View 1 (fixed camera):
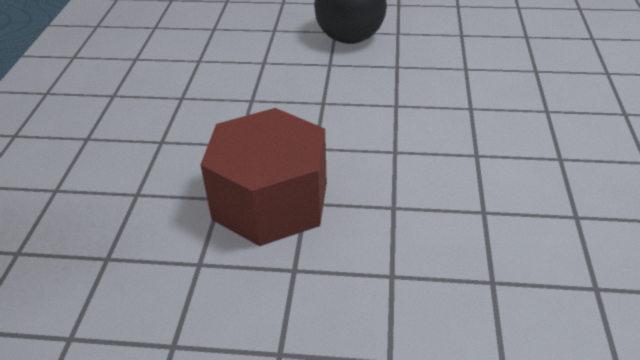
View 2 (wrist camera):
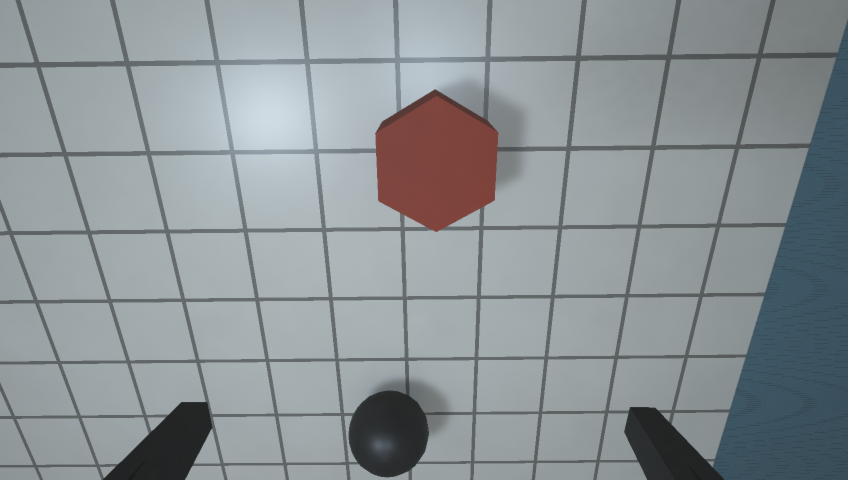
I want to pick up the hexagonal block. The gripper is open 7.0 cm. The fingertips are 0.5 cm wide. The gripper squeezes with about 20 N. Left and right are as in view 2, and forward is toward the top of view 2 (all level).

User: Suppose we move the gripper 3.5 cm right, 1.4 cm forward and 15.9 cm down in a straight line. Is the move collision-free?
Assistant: Yes.
